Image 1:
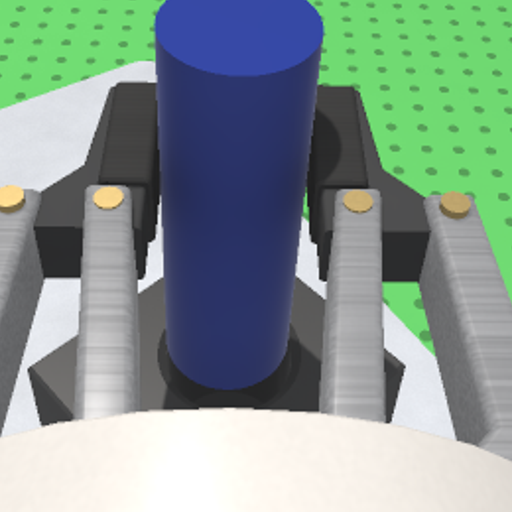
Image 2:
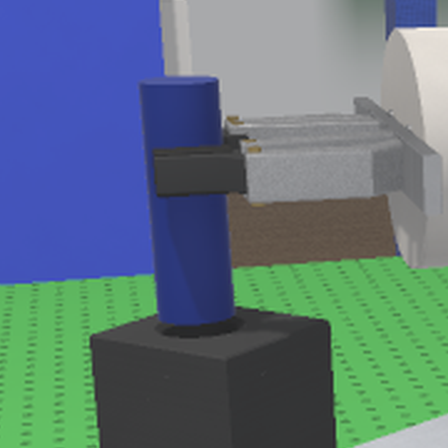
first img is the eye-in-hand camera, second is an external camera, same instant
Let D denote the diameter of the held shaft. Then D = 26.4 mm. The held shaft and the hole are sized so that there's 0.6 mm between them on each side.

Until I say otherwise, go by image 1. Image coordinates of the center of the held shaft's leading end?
[227, 336]
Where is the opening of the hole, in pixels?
[229, 351]
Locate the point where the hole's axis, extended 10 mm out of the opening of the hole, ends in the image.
[230, 324]
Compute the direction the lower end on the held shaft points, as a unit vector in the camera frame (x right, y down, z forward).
[-0.04, 0.74, 0.67]
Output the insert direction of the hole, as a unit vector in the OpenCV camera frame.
[-0.04, 0.74, 0.67]
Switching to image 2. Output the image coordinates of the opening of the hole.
[200, 326]
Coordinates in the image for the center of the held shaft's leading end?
[196, 315]
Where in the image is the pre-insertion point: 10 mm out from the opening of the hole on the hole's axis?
[198, 298]
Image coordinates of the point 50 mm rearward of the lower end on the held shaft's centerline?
[185, 173]
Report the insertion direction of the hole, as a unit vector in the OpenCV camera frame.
[0.00, 0.96, 0.28]
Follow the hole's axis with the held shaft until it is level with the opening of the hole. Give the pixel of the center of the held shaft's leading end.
[197, 326]
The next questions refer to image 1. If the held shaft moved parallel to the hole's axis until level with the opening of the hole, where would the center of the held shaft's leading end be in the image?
[226, 347]
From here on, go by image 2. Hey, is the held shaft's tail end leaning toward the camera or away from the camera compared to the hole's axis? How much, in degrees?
away, 1 degree
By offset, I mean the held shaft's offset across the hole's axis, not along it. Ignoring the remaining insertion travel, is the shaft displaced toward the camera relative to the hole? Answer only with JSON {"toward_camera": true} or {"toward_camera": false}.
{"toward_camera": true}
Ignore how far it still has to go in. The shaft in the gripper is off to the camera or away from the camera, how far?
To the camera, 0.7 mm.
